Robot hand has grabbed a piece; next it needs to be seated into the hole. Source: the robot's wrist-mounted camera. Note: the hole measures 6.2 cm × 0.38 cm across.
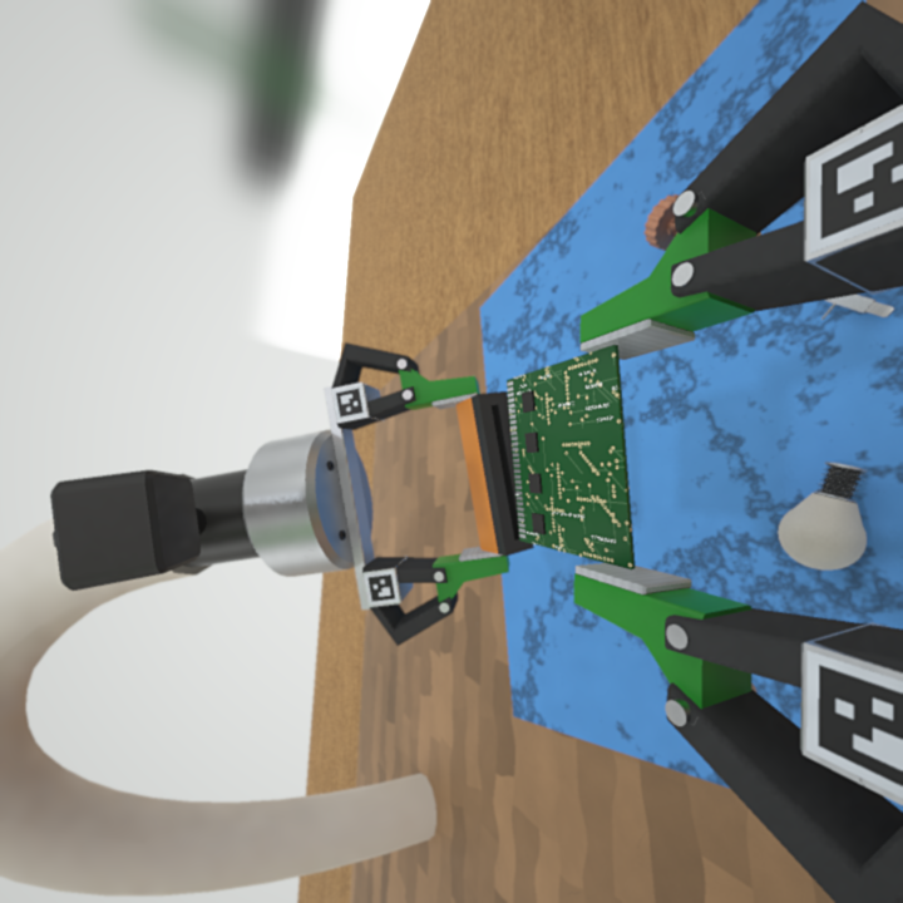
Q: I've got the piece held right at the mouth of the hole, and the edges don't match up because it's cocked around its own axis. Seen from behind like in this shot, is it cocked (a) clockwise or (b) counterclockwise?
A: a

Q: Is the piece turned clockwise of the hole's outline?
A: Yes.

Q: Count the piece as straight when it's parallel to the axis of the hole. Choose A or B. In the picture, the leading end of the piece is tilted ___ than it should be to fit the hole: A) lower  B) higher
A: B

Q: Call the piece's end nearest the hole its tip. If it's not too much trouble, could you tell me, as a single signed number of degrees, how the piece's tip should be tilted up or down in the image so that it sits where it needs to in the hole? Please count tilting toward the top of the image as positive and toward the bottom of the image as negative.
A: -4°

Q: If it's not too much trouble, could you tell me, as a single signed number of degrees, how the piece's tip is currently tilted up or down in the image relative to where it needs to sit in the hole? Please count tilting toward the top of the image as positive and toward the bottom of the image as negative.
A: +4°

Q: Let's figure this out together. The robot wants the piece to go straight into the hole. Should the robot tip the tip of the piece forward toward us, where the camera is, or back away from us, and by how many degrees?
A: Back away from us, 2 degrees.

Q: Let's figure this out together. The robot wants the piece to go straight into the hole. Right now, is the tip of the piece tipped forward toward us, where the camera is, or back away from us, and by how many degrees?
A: Forward toward us, 2 degrees.

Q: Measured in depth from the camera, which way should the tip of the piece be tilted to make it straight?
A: Away from the camera

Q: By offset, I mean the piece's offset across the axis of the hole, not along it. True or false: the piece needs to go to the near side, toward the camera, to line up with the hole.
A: False

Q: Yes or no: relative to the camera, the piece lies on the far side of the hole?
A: No

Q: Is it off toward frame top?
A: Yes

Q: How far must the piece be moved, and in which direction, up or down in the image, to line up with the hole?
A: 4.3 mm down

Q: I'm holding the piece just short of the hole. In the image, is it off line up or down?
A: up

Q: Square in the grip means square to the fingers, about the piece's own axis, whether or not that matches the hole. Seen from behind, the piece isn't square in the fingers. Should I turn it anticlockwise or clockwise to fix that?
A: clockwise

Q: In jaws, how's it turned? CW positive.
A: -8°

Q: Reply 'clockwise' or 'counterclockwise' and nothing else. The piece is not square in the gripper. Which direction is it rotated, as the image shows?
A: counterclockwise
